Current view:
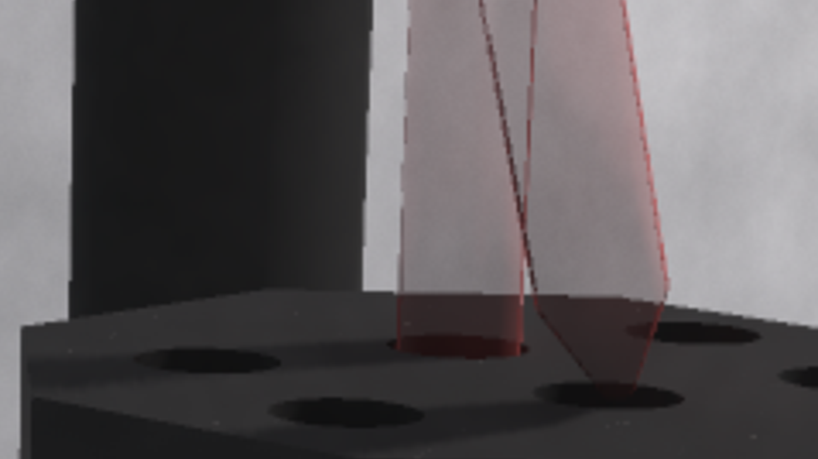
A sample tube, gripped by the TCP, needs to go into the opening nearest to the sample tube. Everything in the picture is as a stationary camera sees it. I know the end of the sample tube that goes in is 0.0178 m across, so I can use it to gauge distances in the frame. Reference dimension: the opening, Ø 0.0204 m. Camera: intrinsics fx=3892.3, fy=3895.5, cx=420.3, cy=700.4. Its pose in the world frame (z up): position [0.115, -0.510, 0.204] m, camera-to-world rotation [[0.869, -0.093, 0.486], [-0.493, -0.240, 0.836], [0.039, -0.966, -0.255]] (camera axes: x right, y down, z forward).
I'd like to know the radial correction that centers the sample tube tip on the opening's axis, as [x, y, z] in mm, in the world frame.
[0.0, 2.4, 0.0]

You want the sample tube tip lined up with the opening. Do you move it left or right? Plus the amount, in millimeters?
left, 1.3 mm

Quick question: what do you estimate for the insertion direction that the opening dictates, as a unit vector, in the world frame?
[0.00, 0.00, -1.00]

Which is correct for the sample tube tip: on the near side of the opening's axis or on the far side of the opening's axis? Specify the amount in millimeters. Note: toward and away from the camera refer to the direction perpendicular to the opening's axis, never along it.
Can't tell exactly from this view: probably between 11.0 mm to the near side and 1.0 mm to the far side. I'd look again from closer, or from another side.

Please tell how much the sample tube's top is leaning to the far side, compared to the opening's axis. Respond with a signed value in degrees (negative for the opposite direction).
-27

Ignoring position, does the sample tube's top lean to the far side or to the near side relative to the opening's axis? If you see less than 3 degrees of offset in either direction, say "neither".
near side

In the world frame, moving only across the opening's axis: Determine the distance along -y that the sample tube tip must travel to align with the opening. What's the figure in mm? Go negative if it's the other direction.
-2.4

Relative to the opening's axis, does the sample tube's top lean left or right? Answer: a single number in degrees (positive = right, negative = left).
-10

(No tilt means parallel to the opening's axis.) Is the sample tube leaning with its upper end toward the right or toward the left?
Its upper end is leaning toward the left.
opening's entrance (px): (607, 395)
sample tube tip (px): (618, 389)
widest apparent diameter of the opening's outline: 151 px
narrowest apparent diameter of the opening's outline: 27 px
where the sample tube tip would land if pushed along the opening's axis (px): (617, 398)
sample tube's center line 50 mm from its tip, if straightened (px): (638, 9)
